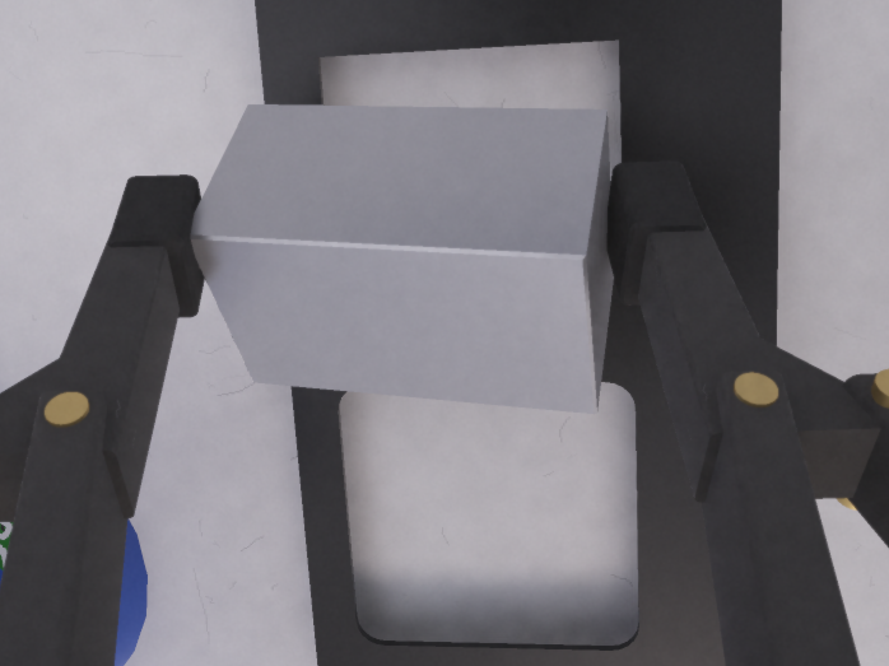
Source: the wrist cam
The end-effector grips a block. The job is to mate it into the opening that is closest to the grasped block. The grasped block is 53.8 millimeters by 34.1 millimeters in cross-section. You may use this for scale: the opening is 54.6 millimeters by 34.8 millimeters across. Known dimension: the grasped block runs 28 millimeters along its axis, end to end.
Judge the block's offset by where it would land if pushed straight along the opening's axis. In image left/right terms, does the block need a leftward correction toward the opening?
No
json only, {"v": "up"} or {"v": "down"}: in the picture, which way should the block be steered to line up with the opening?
{"v": "up"}
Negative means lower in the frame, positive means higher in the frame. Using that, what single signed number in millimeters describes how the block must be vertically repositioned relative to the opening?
+2 mm
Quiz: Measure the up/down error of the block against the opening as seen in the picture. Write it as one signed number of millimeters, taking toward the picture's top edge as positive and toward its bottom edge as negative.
-2 mm
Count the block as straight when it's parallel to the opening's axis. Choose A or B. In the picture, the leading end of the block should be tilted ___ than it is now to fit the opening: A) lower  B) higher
A
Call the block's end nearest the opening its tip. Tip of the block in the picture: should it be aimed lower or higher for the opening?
lower
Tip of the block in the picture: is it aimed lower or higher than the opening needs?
higher
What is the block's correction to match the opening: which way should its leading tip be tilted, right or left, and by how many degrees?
Left, 7 degrees
